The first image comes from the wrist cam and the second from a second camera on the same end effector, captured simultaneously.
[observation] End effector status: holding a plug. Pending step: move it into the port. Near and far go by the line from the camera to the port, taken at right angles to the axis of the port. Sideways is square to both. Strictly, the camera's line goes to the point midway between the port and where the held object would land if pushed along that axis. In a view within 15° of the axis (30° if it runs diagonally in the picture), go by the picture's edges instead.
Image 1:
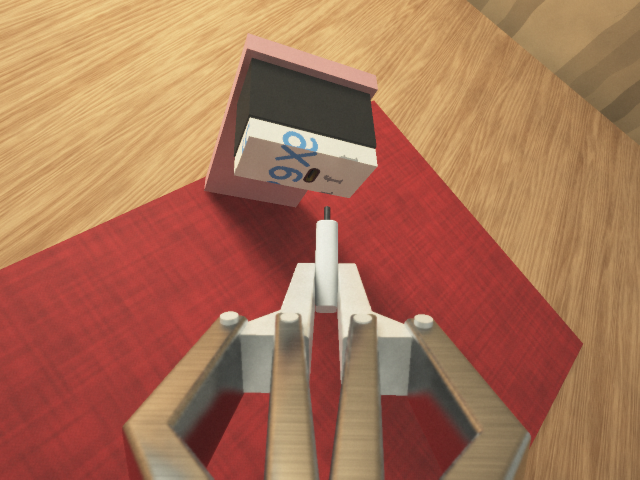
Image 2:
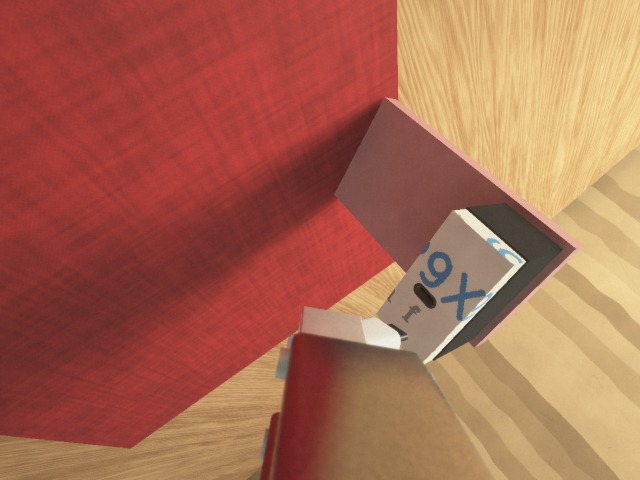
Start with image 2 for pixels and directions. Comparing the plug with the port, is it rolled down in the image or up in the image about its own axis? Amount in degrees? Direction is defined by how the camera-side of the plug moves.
24° up
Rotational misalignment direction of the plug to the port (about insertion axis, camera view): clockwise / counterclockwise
counterclockwise
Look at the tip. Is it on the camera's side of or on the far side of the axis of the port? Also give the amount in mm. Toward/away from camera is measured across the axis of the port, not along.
0.4 mm to the camera's side
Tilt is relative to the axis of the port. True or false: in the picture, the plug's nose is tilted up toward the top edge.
False
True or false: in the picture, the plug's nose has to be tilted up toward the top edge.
True
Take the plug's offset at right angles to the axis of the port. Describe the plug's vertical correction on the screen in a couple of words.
Move it up
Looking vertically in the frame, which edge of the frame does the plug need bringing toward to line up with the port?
The top edge
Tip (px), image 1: (327, 210)
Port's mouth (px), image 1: (311, 175)
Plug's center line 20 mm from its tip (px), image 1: (326, 258)
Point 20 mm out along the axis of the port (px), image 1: (313, 216)
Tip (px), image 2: (398, 331)
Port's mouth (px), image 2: (424, 295)
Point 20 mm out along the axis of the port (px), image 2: (390, 307)
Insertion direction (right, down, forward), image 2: [0.74, -0.11, 0.66]
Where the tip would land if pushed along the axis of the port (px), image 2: (434, 316)
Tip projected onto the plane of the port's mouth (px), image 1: (324, 166)
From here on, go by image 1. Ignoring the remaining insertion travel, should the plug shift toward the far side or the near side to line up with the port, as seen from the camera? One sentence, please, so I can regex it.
It should shift toward the far side.
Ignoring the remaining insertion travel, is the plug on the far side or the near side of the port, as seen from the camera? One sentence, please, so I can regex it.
It is on the near side.
